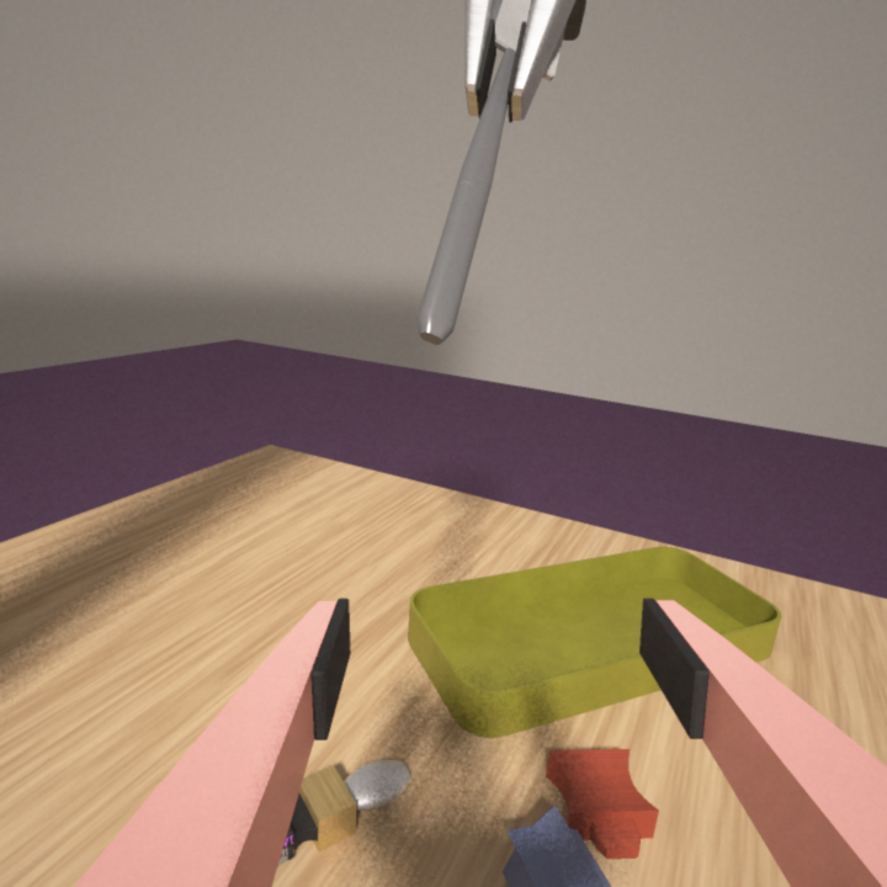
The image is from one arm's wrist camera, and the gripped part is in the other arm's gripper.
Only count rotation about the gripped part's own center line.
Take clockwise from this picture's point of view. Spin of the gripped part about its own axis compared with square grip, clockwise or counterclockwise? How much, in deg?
Clockwise, 29°

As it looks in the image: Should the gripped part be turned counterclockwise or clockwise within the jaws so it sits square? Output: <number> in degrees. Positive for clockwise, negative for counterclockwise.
-29

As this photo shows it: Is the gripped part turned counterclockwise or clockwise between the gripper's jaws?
Clockwise
